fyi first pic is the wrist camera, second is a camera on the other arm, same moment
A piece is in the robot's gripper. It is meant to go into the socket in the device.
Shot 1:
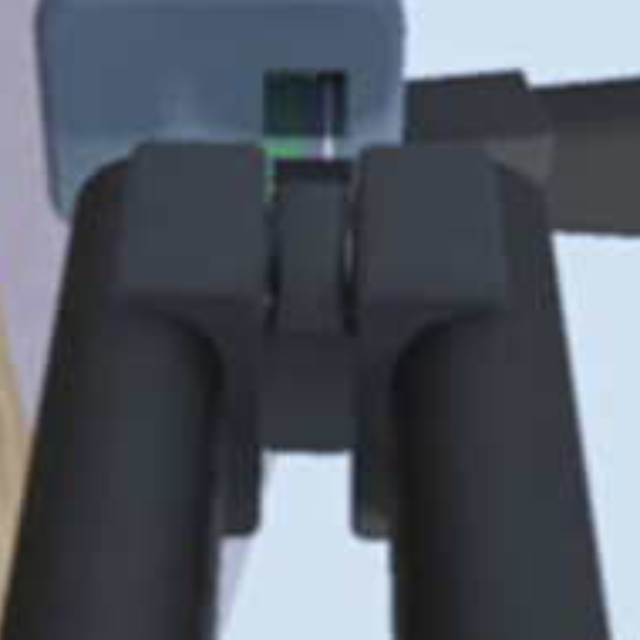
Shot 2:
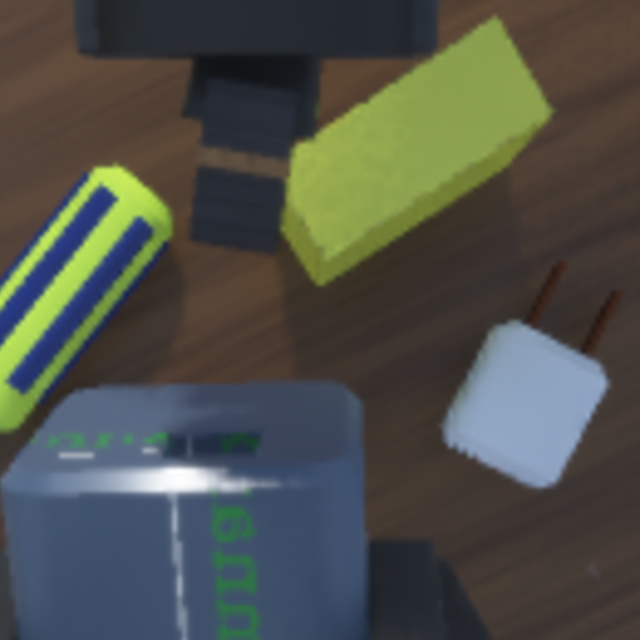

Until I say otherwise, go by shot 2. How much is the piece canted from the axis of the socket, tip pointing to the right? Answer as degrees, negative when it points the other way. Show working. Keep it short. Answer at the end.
Tip at [234, 244]
10 mm back along its center line: [253, 106]
If it were straight, that would be at [226, 105]
The difference has a component of 26.2 px to the right
At about 13.57 px/mm, that's 26.2 / 13.57 = 1.9 mm
Its tail end leans asin(1.9 / 10) = 11° that way, so its tip points to the left
=> -11

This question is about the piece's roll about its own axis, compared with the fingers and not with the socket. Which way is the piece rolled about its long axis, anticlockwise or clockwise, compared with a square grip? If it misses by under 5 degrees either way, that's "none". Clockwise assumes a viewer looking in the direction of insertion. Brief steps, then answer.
Across its tip, its midline runs from [191, 237] to [277, 251]
Square in the fingers, that would run from [191, 237] to [277, 251]
So it's rolled about 0°
=> none

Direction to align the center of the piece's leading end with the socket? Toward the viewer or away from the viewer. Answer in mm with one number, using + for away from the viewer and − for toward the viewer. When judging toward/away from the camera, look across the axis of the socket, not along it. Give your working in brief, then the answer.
Shot 2: tip at [234, 244], socket at [211, 443]
Shot 1: tip at [312, 190], socket at [304, 106]
Let g be the gap along the axis, d the offset away from shot 2's camera, and s the offset to the right in shot 2
s ≈ 2.8 mm
In shot 2 it looks 14.9 mm out along the axis: 0.97 g + 0.25 d = 14.9
In shot 1 it looks 0.5 mm across the axis (right is positive): -1.0 d - 0.07 s = 0.5
Solving: g = 15.5 mm, d = -0.7 mm
=> 0.7

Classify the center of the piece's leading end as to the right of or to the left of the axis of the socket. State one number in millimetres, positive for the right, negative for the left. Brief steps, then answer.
Tip at [234, 244], socket at [211, 443]
Gap along the axis ≈ 15.5 mm
Pushed straight in, it lands at [245, 443]
Its miss has a component of 34.5 px to the right
Scale that way ≈ 12.51 px/mm
Offset = 34.5 / 12.51 = 2.8 mm
=> 2.8
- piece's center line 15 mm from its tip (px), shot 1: [310, 283]
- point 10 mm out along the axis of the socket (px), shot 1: [305, 176]
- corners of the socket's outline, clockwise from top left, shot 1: [261, 71], [347, 71], [345, 140], [262, 139]
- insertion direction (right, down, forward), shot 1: [0.02, -0.63, 0.78]
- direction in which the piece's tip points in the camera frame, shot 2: [-0.16, 0.92, 0.35]
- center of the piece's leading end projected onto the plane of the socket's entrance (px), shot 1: [310, 80]

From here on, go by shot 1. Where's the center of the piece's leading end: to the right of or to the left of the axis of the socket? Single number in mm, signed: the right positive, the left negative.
0.6
